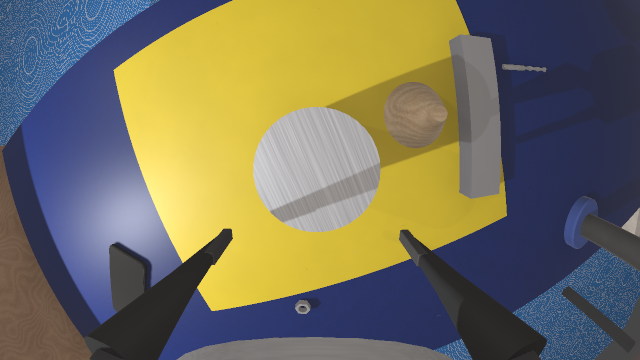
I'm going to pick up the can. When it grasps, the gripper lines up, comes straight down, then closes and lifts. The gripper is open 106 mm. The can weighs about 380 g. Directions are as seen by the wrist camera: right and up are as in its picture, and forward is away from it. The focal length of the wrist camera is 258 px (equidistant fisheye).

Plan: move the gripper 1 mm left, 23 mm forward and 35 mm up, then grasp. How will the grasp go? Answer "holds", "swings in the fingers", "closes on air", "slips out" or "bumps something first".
holds

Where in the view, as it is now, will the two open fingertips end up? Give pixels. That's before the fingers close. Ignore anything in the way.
[241, 179] and [389, 180]

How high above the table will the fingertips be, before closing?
80 mm
